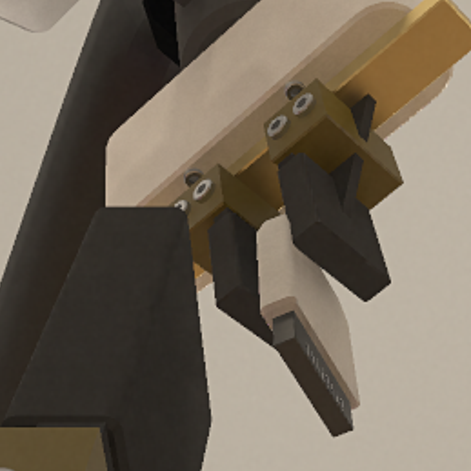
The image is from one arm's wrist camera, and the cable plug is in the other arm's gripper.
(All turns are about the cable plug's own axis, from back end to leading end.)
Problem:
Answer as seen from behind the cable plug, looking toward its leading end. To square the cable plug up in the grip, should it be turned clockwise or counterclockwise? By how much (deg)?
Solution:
17.9° clockwise
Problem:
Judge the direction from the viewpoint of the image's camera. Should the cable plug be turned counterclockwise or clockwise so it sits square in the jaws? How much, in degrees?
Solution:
17.9° counterclockwise
